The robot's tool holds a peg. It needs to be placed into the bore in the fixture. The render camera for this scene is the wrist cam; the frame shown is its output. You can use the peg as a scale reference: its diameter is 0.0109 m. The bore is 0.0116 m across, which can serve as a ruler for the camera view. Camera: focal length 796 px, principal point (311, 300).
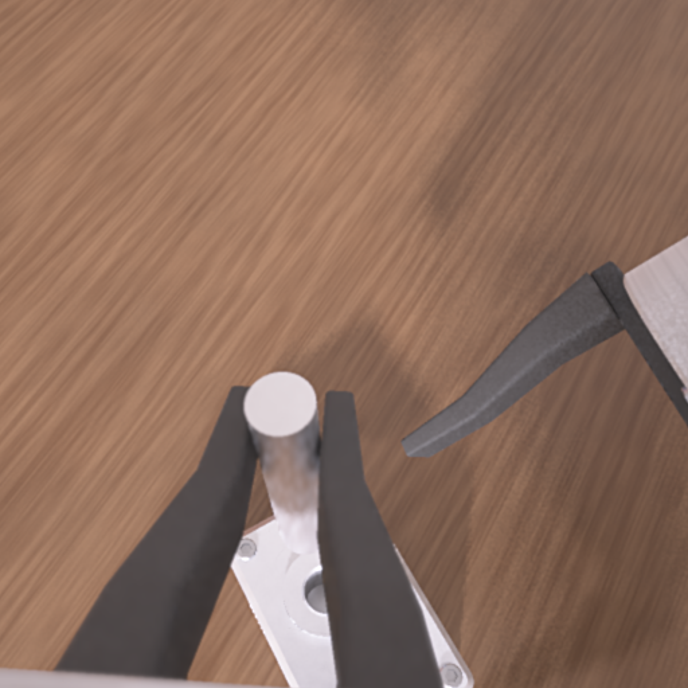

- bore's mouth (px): (325, 590)
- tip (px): (306, 528)
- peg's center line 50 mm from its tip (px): (282, 415)
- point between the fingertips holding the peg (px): (291, 422)
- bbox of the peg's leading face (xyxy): [280, 503, 332, 554]
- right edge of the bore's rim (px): (347, 590)
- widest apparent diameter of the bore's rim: 45 px
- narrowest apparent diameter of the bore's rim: 43 px
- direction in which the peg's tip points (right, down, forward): [0.07, 0.58, 0.81]
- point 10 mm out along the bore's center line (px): (325, 583)
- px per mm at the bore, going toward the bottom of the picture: 3.9
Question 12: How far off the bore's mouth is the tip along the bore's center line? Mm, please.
Can't tell exactly from nearly end-on: probably 45 to 69 mm. A look from the side would help.
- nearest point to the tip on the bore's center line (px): (325, 536)
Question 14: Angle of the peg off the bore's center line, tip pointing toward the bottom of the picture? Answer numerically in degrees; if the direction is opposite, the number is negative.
5
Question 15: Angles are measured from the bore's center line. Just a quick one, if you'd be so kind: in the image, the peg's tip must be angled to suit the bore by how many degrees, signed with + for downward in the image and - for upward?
-5°
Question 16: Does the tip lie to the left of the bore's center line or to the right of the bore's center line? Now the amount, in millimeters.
left, 4 mm
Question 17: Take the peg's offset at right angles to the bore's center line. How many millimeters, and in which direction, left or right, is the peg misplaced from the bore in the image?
4 mm, left
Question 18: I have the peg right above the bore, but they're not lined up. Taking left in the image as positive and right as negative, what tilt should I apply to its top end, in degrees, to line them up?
-3°
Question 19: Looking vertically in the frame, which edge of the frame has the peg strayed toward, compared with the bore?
The top edge
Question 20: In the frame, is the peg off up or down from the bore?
up
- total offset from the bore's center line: 4 mm
